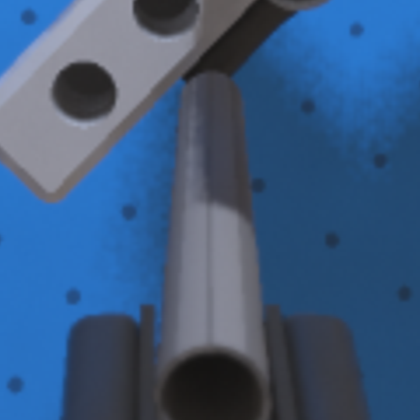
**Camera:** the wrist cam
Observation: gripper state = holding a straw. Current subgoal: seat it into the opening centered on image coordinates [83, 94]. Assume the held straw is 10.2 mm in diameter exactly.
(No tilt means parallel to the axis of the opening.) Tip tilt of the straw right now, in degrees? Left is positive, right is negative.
-2°
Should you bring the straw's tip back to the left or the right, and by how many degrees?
The left, 2°
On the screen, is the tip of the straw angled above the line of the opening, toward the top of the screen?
Yes
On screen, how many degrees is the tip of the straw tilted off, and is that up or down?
3°, up
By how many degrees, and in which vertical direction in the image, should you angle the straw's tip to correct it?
3° down
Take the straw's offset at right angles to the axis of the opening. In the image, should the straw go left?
Yes
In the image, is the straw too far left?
No
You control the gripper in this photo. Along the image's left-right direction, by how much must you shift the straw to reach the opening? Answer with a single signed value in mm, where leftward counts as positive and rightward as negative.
+21 mm
